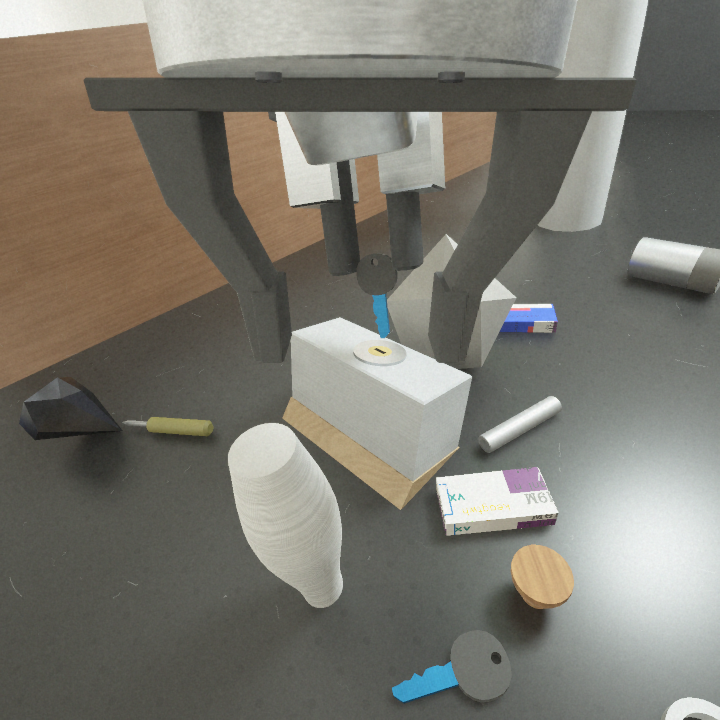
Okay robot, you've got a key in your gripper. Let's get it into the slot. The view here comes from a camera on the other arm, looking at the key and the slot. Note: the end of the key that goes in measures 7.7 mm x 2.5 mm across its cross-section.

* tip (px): (383, 338)
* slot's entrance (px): (379, 351)
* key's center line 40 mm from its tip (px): (375, 264)
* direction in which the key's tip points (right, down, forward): [0.11, 0.95, 0.30]
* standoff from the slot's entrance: 10 mm
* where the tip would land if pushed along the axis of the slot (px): (381, 353)
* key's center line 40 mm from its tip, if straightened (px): (389, 266)
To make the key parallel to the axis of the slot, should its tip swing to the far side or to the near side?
far side
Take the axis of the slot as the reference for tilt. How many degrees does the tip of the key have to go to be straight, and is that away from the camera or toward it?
9°, away from the camera
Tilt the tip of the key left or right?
Left
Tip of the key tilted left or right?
Right
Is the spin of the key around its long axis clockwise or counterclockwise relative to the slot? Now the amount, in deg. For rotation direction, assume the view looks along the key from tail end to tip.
Unclear from this view: probably between 16° counterclockwise and 50° counterclockwise. I'd look again from closer, or from another side.
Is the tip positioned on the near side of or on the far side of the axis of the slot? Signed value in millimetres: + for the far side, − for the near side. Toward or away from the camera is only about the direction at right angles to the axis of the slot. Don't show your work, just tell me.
-4
